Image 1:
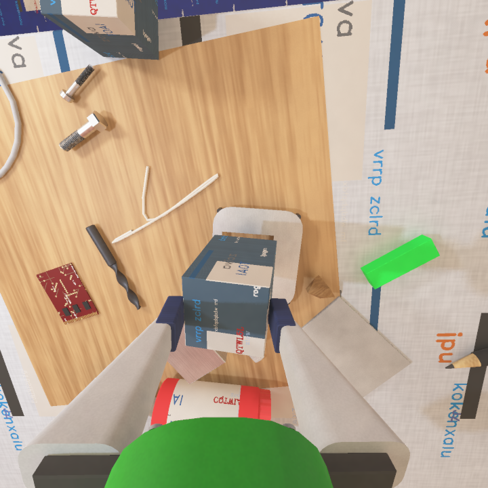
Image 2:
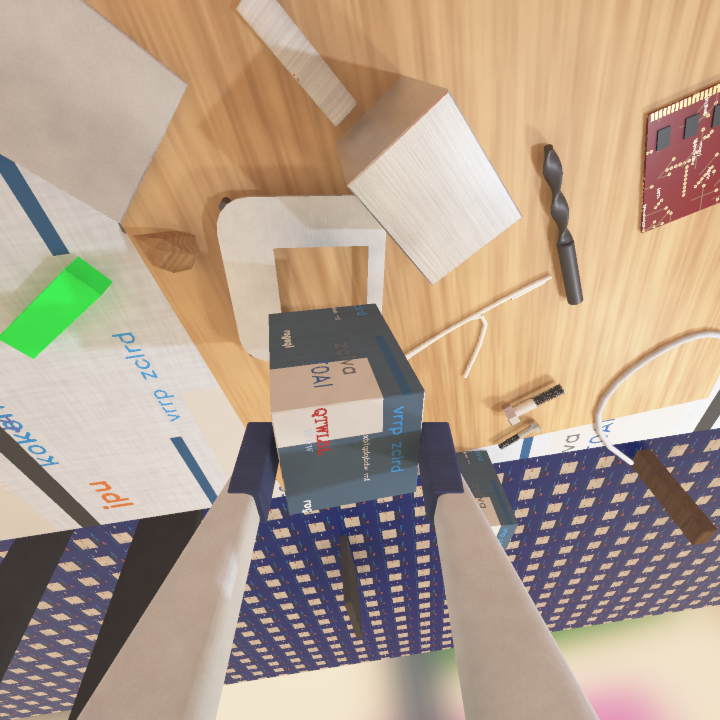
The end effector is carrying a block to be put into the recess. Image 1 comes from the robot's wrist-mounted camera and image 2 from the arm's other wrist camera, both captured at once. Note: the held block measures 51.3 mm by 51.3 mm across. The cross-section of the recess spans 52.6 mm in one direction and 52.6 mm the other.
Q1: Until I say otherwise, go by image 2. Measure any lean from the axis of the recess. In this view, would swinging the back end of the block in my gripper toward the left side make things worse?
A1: No

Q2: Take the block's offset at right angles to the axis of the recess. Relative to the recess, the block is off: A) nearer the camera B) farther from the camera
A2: B

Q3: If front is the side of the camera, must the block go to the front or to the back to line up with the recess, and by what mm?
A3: To the front, 10.5 mm.

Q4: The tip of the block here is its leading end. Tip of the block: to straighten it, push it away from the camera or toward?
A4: Toward
